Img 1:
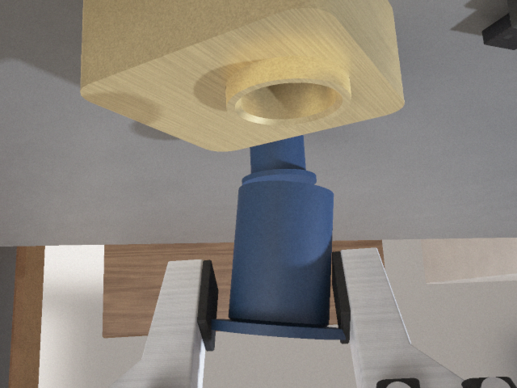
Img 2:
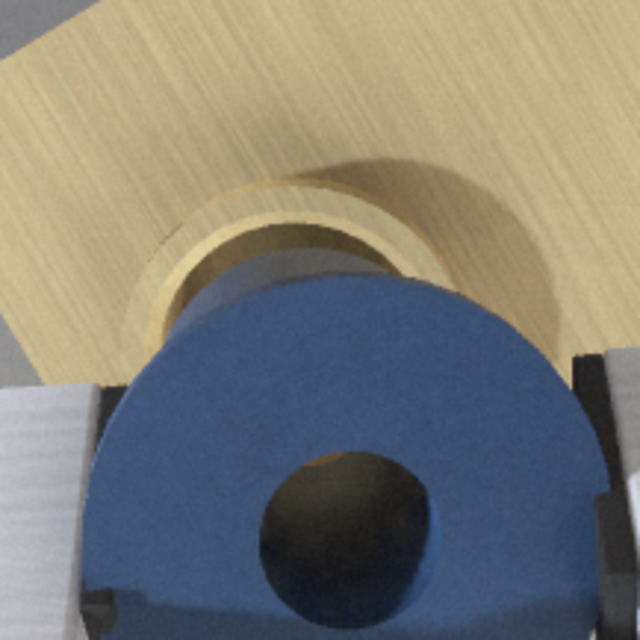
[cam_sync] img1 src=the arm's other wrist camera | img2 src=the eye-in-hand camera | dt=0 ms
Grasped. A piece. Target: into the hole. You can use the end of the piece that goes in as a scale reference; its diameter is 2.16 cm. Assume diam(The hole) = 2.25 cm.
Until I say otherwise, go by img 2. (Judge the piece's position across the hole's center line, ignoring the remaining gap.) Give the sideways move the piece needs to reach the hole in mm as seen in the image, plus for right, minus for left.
-2 mm
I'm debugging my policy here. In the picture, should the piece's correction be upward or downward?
Downward
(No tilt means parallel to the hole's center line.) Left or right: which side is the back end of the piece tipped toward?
Right
